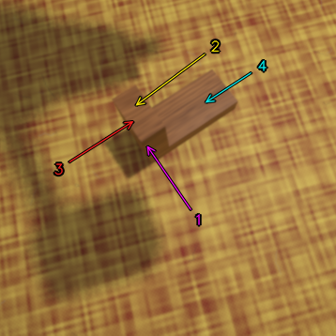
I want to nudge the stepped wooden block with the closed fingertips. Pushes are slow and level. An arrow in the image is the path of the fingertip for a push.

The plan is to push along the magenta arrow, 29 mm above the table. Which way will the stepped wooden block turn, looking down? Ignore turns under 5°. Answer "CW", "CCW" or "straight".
CW

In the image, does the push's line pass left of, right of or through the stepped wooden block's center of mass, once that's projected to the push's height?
Left of it

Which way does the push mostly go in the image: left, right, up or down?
up
